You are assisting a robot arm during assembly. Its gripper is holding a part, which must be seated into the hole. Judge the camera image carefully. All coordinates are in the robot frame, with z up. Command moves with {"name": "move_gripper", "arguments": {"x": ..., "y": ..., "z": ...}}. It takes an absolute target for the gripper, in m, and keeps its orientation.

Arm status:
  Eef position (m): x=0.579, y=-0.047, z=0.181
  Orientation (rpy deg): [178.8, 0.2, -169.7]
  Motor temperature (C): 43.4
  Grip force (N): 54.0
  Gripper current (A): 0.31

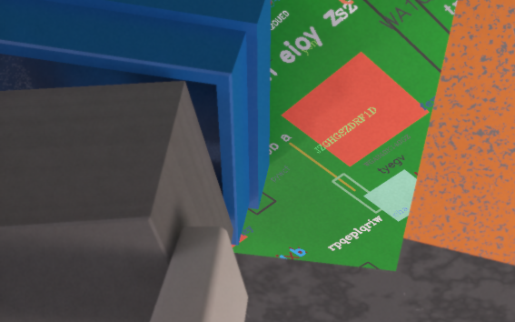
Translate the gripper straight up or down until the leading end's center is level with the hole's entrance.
{"name": "move_gripper", "arguments": {"x": 0.579, "y": -0.047, "z": 0.177}}
